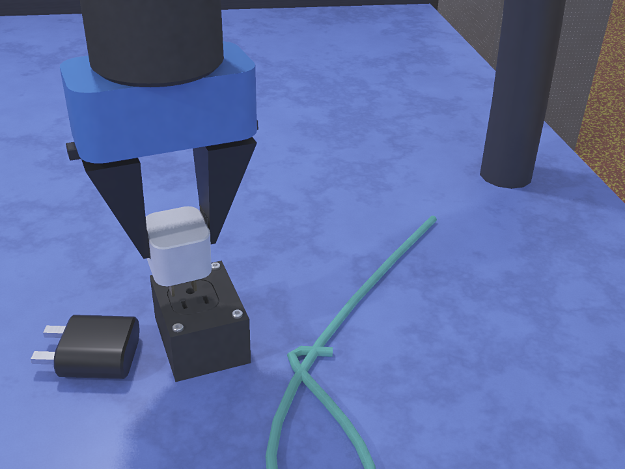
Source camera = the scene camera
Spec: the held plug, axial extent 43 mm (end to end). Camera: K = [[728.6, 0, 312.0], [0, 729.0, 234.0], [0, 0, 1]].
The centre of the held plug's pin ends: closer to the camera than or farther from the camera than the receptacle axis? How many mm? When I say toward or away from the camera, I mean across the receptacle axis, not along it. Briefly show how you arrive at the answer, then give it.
Bottom at (180, 284), receptacle at (193, 296)
Gap along the axis ≈ 11.8 mm
Pushed straight in, it lands at (182, 300)
Its miss has a component of 2.8 px closer to the camera
Scale that way ≈ 1.09 px/mm
Offset = 2.8 / 1.09 = 2.6 mm
So: closer, 2.6 mm

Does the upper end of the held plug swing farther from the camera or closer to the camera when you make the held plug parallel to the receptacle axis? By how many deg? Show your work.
If it were straight, the held plug would be seen about 52° from end-on
It's seen about 46° from end-on
Its upper end leans 52 - 46 = 6° closer to the camera, so its bottom points farther from the camera
So: farther, 6 degrees
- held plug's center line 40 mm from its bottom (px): (176, 231)
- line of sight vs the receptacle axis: 51 degrees
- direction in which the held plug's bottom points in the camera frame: [-0.06, 0.77, 0.64]
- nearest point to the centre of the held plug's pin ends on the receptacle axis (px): (191, 280)
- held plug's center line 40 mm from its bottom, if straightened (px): (175, 227)
